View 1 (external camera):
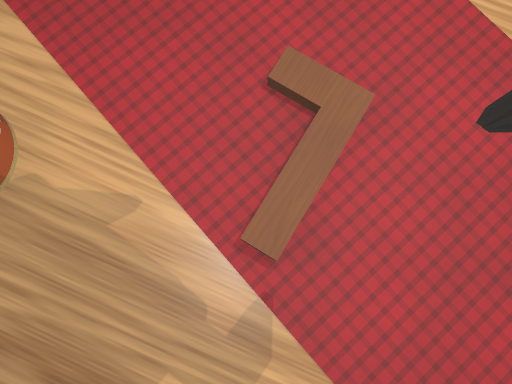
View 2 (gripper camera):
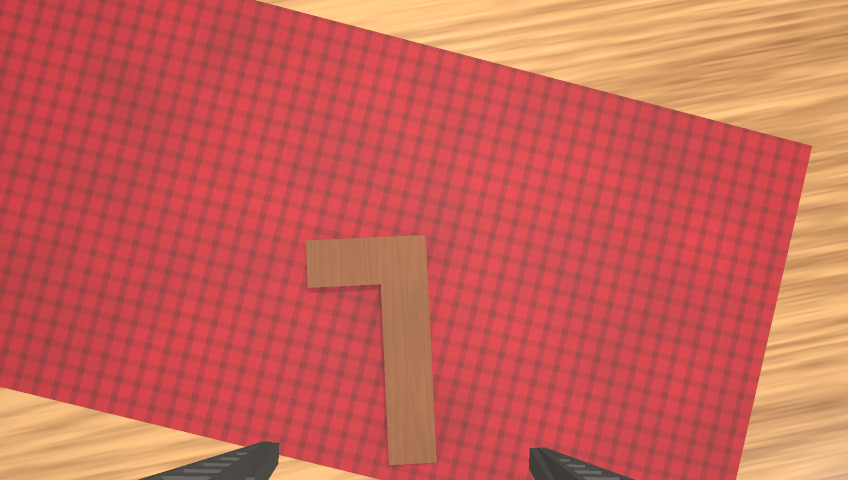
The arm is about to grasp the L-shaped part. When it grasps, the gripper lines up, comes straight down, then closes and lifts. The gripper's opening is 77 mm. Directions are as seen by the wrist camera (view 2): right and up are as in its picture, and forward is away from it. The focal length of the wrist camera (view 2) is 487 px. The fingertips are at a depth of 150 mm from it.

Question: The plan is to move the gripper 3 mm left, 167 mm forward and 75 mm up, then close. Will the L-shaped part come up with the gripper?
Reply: No

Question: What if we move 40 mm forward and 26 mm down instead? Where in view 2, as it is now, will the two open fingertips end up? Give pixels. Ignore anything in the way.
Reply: (309, 474) and (507, 478)

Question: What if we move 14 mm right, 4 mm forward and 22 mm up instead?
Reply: (327, 377) and (570, 383)

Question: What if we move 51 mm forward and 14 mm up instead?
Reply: (316, 365) and (502, 370)

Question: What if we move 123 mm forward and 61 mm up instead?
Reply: (344, 247) and (481, 252)

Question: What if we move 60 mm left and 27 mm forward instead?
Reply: (135, 420) and (349, 425)

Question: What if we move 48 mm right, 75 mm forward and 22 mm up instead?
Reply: (432, 333) and (598, 337)

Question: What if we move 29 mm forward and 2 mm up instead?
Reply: (302, 413) and (512, 417)

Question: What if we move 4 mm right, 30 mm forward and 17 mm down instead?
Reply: (313, 464) and (521, 468)
